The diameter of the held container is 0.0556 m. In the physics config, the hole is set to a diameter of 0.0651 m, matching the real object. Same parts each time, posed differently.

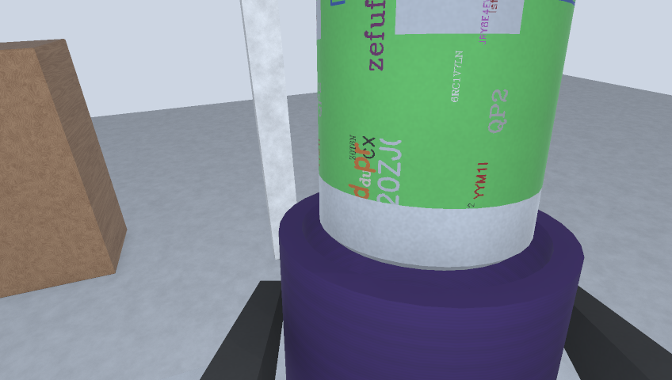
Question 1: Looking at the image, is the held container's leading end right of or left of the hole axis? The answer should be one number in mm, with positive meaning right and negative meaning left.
0.0
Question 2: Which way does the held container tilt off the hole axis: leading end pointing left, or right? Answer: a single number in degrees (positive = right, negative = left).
0

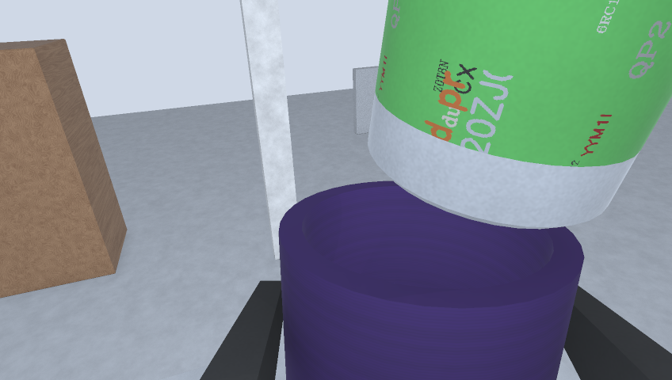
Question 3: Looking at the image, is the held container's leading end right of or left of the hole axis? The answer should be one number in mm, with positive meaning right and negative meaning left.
13.1
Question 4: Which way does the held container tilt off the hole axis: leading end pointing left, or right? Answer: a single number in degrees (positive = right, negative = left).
-9

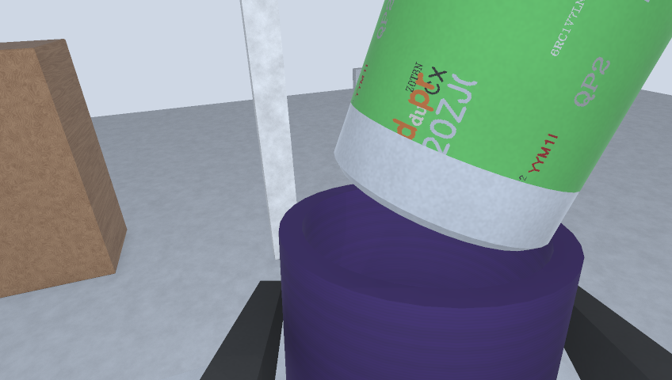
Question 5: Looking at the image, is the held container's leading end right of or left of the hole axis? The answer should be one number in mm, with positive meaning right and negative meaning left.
3.2
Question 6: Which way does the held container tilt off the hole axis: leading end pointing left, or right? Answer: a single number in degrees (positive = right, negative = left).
-18
